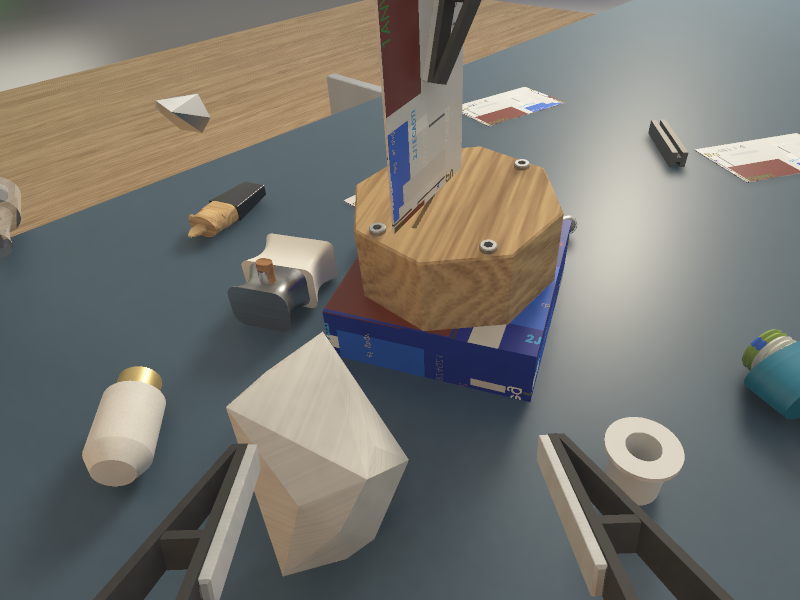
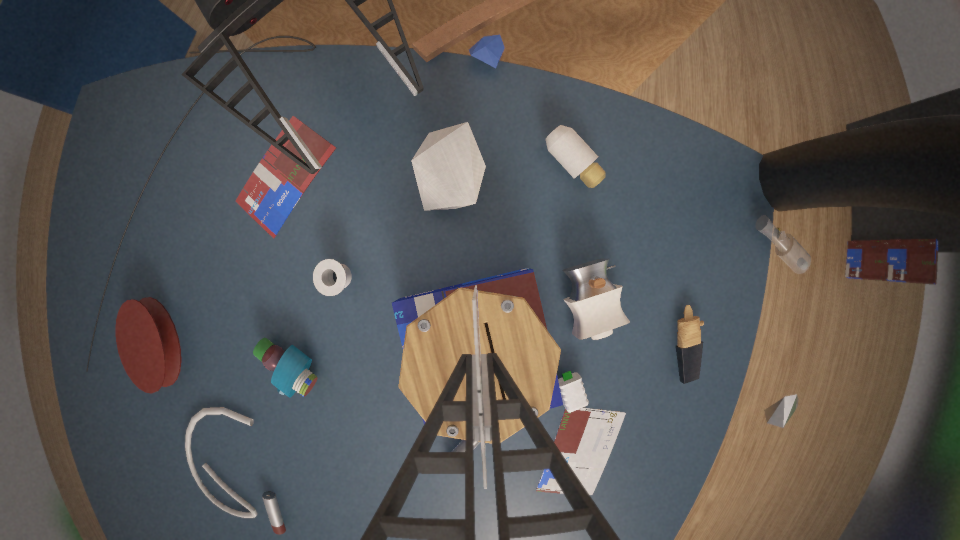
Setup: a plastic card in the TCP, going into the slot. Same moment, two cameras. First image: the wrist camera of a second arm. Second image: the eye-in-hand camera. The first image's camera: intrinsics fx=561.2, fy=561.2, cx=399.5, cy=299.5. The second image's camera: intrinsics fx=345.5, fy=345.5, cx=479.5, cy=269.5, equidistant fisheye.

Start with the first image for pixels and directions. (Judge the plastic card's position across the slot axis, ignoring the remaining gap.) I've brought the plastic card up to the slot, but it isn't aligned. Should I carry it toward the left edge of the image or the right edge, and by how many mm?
The right edge, 2.2 mm
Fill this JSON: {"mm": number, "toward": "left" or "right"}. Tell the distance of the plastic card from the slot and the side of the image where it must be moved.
{"mm": 2.2, "toward": "right"}
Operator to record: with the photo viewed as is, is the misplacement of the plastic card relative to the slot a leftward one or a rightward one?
Leftward
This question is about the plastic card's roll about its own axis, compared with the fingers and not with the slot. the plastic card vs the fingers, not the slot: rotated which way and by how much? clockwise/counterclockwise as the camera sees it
counterclockwise, 2°
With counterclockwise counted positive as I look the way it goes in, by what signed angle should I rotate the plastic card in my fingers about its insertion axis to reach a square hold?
-2°
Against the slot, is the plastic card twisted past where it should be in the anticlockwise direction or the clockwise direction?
clockwise
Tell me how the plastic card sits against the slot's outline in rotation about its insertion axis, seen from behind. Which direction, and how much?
Clockwise, 10 degrees
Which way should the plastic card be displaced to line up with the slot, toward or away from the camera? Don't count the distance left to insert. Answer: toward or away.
away
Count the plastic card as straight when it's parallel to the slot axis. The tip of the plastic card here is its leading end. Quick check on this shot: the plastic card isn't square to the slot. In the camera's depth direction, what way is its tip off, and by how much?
Toward the camera, 2°
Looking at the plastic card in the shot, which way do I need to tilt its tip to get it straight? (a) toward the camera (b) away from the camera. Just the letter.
b
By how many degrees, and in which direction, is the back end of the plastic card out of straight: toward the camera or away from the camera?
2°, away from the camera
